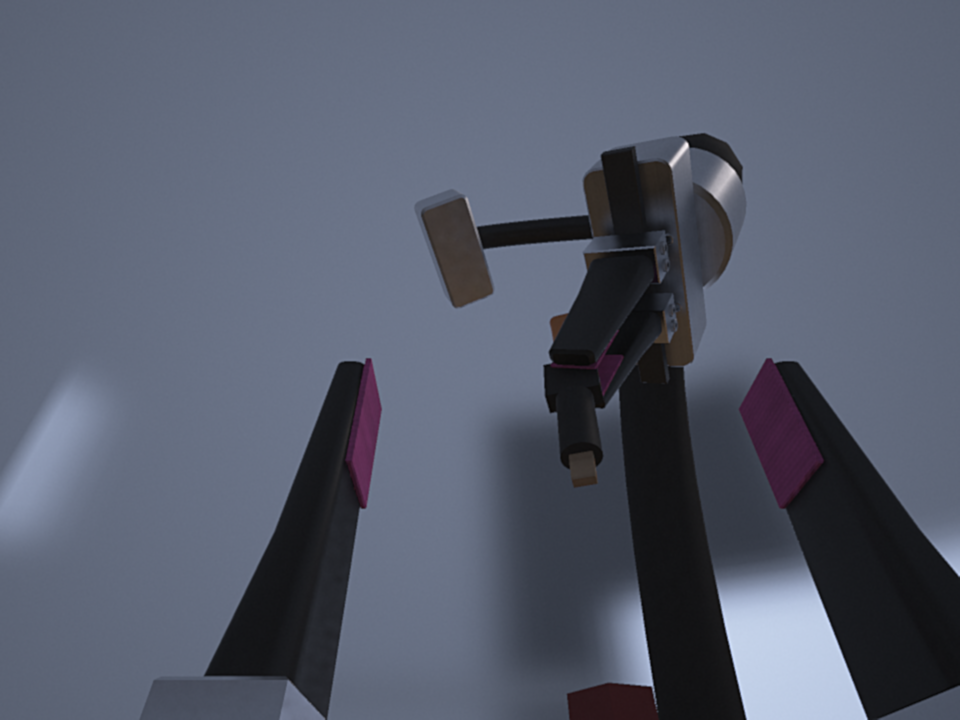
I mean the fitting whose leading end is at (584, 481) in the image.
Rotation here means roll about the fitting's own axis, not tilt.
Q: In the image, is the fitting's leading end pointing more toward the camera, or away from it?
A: toward
